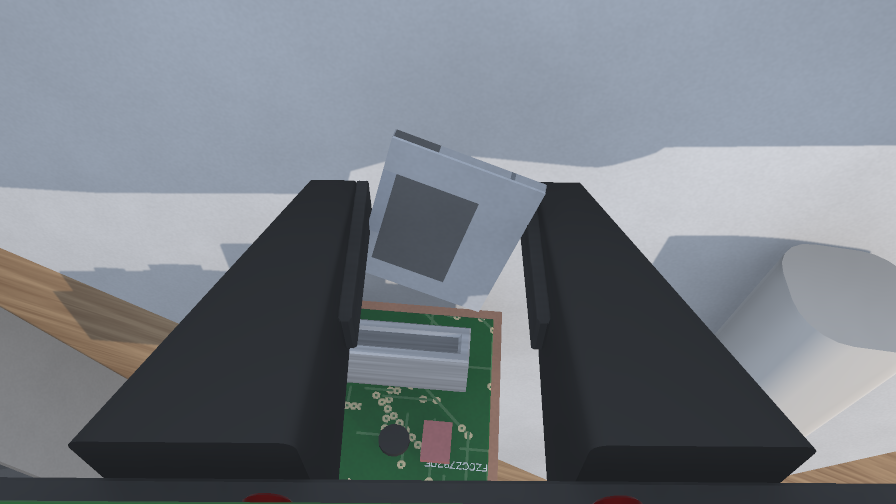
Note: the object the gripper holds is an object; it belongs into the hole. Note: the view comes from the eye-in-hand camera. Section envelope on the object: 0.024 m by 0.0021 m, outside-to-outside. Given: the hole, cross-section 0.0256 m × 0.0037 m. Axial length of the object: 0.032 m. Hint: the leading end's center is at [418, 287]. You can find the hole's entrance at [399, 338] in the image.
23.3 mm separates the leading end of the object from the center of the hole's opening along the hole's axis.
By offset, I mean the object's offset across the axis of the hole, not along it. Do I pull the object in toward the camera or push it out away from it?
Push it out away from the camera, 3.4 mm.

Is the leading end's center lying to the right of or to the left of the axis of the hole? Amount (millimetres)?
Right, 4.2 mm

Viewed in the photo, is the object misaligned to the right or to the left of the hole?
Right

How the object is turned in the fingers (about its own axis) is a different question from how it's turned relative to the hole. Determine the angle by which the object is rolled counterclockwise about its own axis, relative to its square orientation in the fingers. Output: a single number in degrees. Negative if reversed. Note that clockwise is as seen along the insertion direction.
-12

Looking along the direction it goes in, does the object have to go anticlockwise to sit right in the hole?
Yes

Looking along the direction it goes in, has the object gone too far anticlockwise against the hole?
No

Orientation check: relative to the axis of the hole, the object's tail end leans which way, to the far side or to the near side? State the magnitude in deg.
0 degrees

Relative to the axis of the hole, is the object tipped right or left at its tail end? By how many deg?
Right, 15 degrees
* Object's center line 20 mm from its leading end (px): [448, 214]
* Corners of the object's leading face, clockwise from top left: [358, 261], [480, 304], [478, 312], [355, 269]
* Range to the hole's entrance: 13.6 cm
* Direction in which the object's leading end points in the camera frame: [-0.28, 0.62, 0.73]
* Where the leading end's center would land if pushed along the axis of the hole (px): [419, 351]
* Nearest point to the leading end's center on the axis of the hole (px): [395, 273]
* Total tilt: 15 degrees
